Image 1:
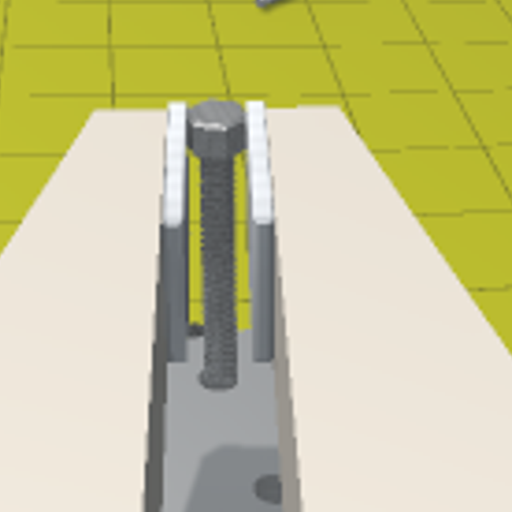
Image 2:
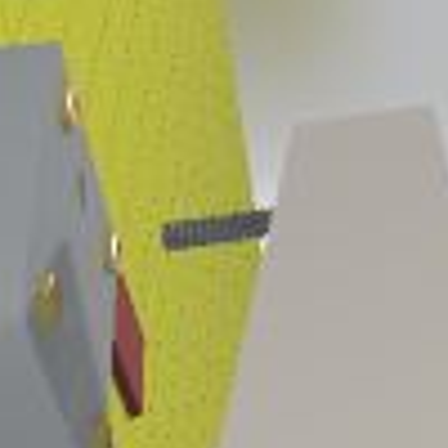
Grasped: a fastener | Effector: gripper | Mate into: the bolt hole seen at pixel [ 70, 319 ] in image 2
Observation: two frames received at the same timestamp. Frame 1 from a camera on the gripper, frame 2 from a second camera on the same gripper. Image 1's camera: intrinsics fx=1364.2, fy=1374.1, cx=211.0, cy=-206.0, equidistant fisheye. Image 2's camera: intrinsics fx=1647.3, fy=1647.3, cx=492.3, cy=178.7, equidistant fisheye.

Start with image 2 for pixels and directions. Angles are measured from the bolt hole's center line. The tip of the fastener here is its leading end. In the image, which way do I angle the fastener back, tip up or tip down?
Tip up
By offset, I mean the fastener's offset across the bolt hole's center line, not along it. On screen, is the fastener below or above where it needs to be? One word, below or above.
above
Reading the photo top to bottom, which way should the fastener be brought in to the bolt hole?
Toward the bottom
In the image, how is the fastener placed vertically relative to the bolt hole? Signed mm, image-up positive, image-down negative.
+6.9 mm
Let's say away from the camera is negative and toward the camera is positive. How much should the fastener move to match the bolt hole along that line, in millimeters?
+1.1 mm
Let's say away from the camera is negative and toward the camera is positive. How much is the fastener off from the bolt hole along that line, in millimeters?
-1.1 mm
